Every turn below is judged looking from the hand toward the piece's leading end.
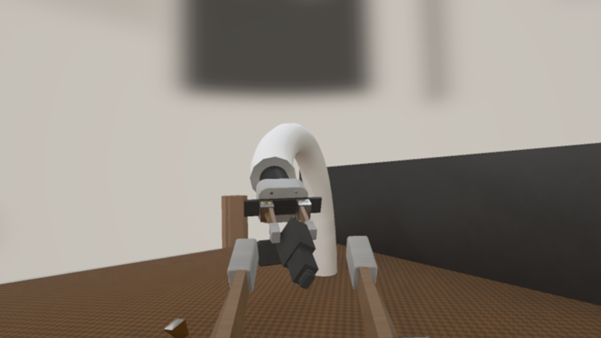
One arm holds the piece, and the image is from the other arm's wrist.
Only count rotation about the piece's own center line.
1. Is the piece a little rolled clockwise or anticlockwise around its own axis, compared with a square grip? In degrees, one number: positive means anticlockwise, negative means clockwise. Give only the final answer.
30
